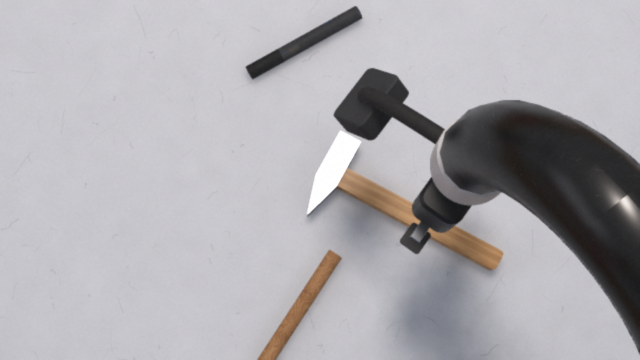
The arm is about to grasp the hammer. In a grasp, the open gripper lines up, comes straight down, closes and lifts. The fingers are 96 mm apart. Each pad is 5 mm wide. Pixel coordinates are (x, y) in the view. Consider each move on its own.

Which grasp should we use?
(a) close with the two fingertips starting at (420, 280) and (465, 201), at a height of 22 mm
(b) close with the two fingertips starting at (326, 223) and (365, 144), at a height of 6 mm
(b)
